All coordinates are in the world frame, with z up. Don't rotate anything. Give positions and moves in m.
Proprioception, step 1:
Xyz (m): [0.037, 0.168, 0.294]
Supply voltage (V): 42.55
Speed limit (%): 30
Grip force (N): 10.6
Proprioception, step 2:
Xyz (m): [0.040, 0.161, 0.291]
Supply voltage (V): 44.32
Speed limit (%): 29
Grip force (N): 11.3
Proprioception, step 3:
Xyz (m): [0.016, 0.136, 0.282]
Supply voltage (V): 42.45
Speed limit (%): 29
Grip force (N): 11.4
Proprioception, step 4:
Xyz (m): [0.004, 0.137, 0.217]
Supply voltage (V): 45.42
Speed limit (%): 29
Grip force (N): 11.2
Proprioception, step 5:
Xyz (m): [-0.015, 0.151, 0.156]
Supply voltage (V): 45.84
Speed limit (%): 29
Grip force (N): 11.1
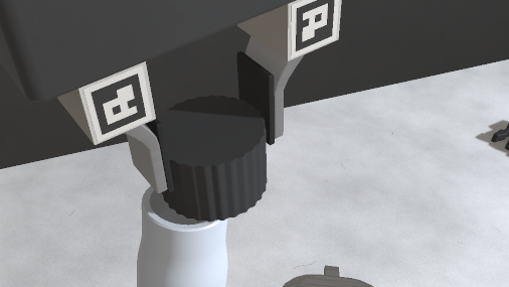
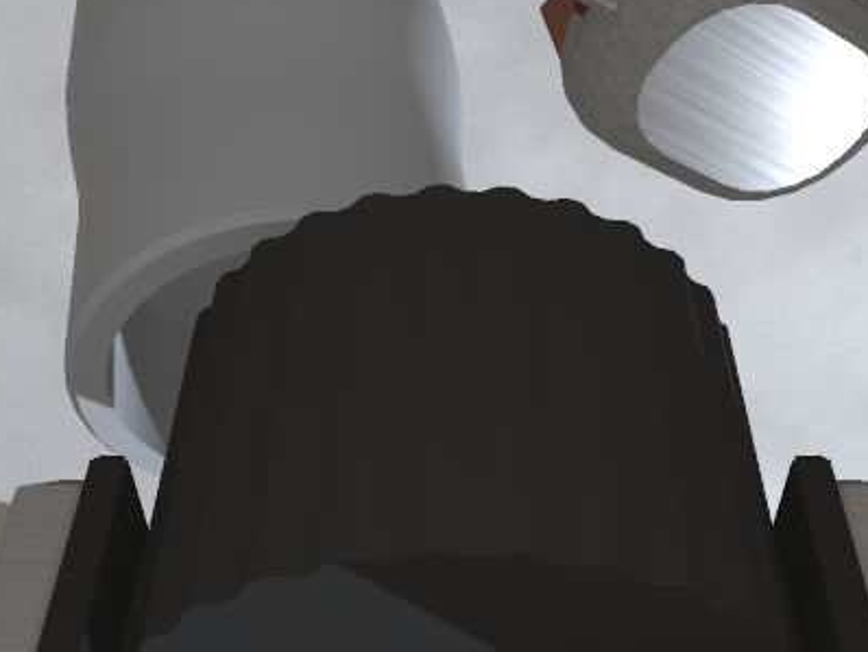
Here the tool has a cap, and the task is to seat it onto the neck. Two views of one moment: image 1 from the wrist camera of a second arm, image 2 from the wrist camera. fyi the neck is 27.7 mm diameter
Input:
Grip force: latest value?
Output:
11.1 N
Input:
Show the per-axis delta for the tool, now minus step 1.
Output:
[-0.052, -0.017, -0.138]
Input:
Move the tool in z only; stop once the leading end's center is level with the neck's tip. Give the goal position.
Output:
[-0.015, 0.151, 0.153]
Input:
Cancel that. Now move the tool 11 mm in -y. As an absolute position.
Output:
[-0.015, 0.140, 0.156]
